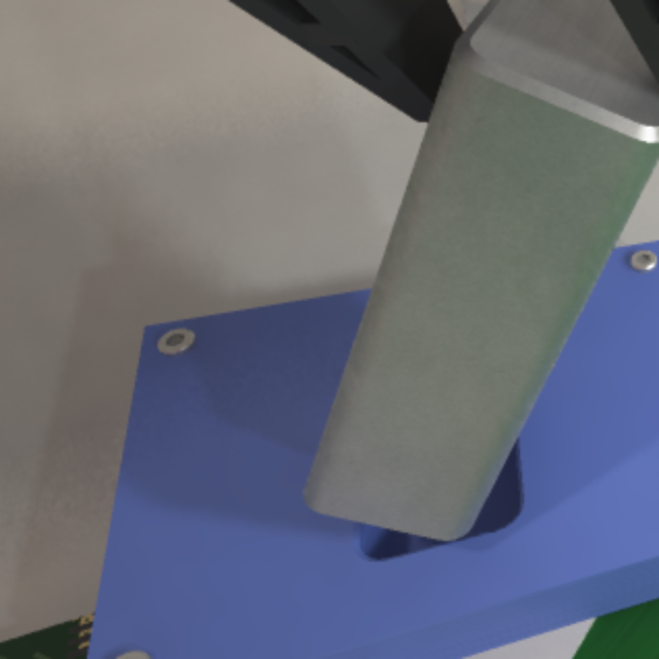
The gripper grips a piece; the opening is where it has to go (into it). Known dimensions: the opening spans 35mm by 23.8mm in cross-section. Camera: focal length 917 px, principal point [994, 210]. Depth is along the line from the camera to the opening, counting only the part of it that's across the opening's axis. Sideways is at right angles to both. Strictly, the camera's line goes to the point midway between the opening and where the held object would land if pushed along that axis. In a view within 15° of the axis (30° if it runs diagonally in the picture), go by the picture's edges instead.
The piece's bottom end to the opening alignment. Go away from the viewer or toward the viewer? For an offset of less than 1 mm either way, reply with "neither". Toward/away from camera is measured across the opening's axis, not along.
Away

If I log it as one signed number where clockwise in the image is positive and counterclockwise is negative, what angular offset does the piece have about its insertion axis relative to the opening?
21°

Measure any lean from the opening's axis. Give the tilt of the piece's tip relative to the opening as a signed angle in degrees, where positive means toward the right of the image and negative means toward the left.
-25°

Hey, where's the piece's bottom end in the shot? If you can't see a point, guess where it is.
[425, 439]

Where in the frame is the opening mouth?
[438, 447]

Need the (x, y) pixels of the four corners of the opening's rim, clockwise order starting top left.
[360, 379], [506, 350], [521, 520], [357, 564]

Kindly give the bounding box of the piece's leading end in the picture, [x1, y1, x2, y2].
[304, 348, 521, 541]

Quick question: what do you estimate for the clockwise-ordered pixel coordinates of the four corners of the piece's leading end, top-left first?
[396, 348], [521, 385], [457, 541], [304, 506]

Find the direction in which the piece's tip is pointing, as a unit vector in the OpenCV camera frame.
[-0.54, 0.70, 0.47]

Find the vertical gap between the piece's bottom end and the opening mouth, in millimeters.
11.7

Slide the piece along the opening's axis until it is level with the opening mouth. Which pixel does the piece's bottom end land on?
[442, 470]

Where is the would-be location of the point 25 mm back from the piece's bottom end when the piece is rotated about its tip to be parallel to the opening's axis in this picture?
[379, 360]

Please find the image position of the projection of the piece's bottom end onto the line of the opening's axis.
[421, 416]
